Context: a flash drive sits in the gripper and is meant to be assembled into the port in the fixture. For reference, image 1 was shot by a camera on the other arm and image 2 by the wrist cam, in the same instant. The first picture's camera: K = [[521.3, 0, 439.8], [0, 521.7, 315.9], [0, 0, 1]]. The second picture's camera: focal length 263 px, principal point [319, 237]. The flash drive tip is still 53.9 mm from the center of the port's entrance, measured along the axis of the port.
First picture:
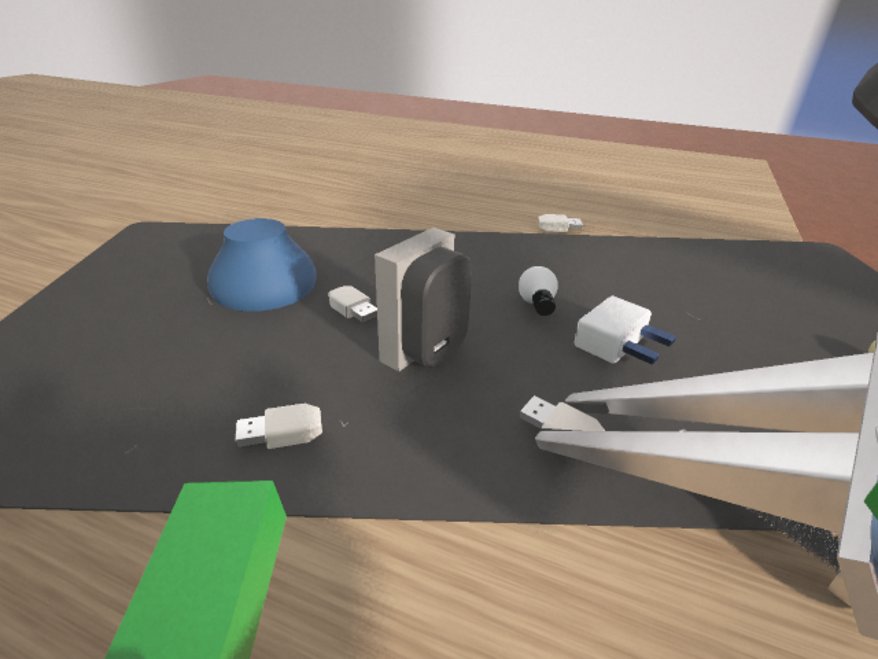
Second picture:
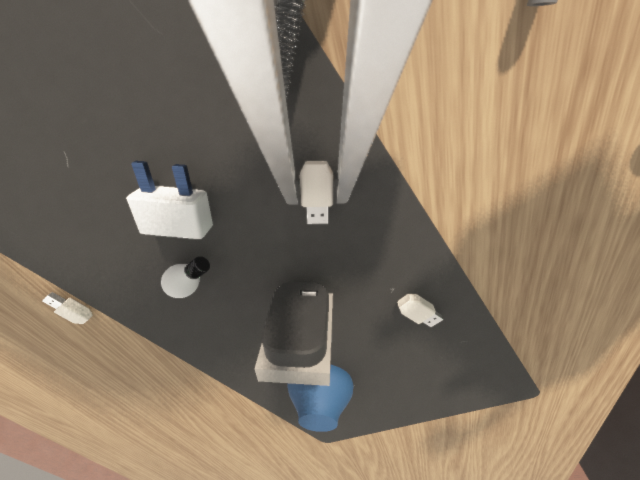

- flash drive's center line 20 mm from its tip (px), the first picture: [567, 427]
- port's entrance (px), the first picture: [441, 345]
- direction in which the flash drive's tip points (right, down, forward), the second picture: [0.02, 0.84, 0.54]

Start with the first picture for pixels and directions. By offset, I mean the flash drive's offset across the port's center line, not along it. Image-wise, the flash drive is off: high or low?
Low

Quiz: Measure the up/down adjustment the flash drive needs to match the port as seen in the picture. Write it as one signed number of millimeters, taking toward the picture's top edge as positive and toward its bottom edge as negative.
+8 mm
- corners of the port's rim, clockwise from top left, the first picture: [434, 347], [449, 336], [449, 344], [433, 355]
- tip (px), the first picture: [526, 406]
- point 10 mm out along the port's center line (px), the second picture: [308, 282]
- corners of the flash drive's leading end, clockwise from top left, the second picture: [307, 220], [327, 219], [328, 223], [307, 224]
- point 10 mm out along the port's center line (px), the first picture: [457, 353]
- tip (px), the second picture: [317, 222]

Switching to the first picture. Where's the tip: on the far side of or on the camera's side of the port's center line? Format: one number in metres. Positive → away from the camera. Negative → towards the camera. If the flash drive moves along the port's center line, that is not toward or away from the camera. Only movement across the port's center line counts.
-0.002
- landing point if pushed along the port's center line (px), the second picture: [319, 288]
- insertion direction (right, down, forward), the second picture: [0.02, 0.83, 0.56]
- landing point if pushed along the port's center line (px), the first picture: [432, 359]
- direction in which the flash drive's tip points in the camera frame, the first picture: [-0.79, -0.37, 0.50]
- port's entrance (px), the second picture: [308, 292]
